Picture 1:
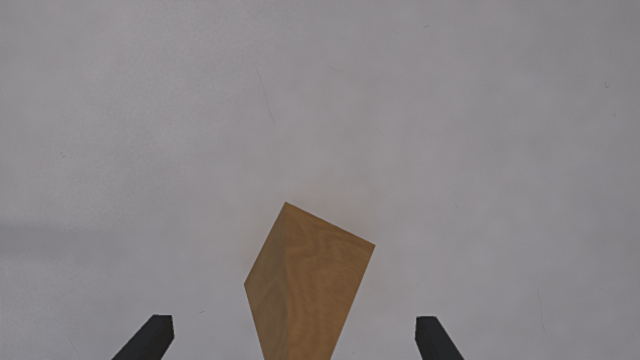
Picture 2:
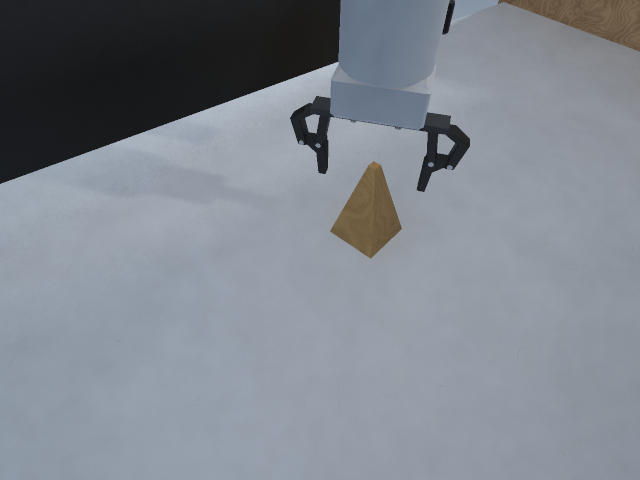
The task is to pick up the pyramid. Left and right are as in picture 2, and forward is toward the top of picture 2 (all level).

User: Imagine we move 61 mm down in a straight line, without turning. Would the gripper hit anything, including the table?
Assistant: Yes
